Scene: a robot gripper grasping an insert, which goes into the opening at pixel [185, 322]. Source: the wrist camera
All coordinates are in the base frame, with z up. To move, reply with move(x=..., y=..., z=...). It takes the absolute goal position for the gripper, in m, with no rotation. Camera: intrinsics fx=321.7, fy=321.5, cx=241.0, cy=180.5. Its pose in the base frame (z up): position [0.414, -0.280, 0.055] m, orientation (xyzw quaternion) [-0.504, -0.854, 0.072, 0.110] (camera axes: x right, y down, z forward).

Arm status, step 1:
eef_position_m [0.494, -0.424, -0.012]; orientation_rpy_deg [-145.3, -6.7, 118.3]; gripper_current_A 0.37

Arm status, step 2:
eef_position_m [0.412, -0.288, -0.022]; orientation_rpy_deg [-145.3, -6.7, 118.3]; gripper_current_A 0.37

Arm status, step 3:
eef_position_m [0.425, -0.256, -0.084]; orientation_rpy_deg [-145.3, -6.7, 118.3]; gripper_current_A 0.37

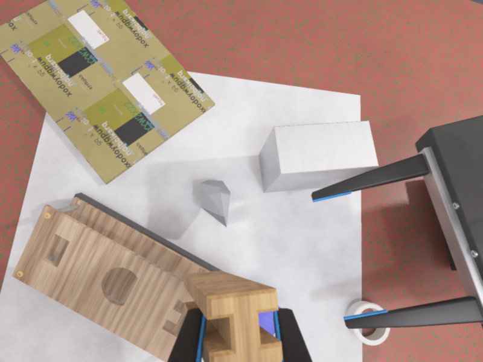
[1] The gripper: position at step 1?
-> [0.494, -0.424, -0.012]
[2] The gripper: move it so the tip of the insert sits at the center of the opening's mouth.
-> move(x=0.452, y=-0.255, z=-0.113)
